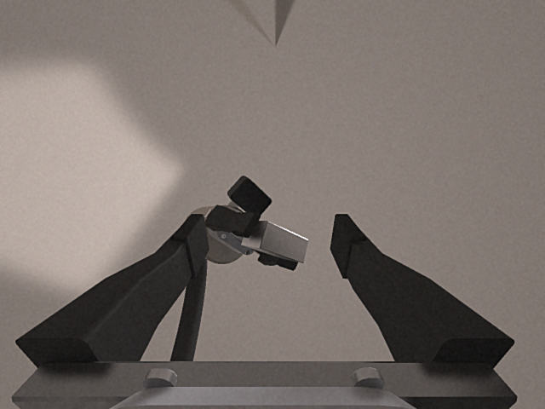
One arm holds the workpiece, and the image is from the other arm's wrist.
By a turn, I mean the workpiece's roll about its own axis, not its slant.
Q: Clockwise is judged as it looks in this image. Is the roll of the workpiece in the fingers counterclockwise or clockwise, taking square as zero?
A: Counterclockwise
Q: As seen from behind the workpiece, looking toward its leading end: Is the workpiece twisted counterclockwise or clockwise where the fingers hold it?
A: Clockwise
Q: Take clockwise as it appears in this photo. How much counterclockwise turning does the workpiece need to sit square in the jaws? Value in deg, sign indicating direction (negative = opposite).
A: -13
